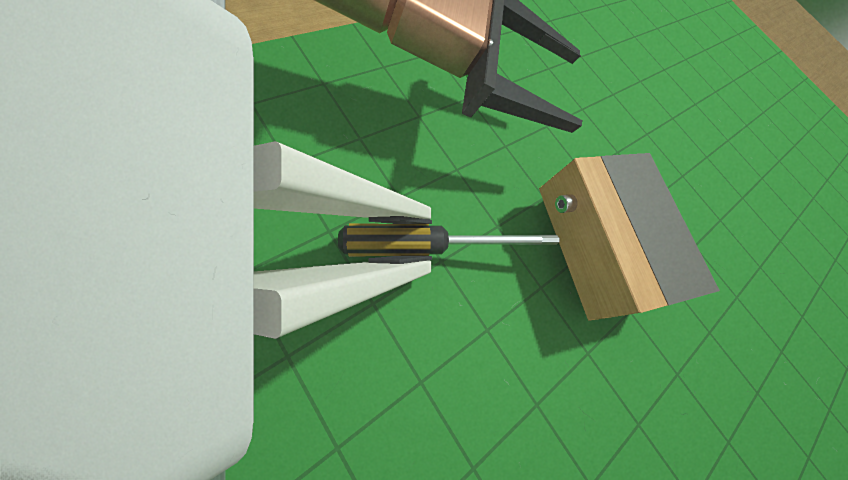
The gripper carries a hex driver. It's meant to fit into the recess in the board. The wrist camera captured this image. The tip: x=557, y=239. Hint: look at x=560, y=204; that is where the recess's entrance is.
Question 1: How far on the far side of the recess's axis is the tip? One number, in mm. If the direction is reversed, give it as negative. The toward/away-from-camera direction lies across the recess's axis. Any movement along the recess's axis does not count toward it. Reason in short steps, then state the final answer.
Tip at x=557, y=239, recess at x=560, y=204
Gap along the axis ≈ 3.5 mm
Pushed straight in, it lands at x=562, y=239
Its miss has a component of 3.2 px away from the camera
Scale that way ≈ 1.32 px/mm
Offset = 3.2 / 1.32 = 2.4 mm
Answer: 2.4
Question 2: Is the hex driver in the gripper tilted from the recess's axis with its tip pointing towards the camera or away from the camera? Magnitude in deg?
Towards, 13 deg
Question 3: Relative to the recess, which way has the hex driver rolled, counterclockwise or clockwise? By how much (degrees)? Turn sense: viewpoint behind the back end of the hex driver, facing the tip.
Unclear from this view: probably between 31 deg clockwise and 6 deg counterclockwise. A closer look or another angle would help.
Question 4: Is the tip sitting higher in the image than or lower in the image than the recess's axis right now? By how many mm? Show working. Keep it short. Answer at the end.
Tip at x=557, y=239, recess at x=560, y=204
Gap along the axis ≈ 3.5 mm
Pushed straight in, it lands at x=562, y=239
Its miss has a component of 34.7 px down in the image
Scale that way ≈ 1.8 px/mm
Offset = 34.7 / 1.8 = 19.3 mm
Answer: Lower, 19.3 mm
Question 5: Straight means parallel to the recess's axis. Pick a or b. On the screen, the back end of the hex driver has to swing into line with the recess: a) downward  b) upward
a
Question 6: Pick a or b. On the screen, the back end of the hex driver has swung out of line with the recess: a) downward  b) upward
b
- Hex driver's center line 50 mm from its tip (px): x=469, y=239
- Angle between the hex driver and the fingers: 58 deg
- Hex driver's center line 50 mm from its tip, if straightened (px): x=477, y=252
